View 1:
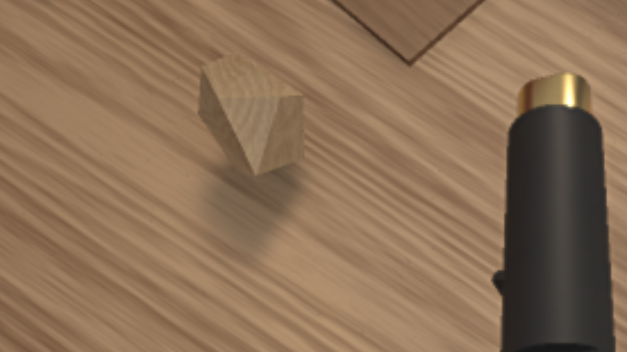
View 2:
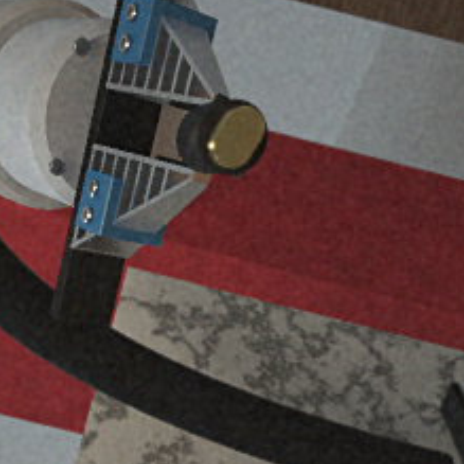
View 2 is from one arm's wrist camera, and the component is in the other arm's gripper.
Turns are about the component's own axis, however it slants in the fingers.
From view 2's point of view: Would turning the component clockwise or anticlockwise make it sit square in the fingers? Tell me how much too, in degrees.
17.7 deg anticlockwise
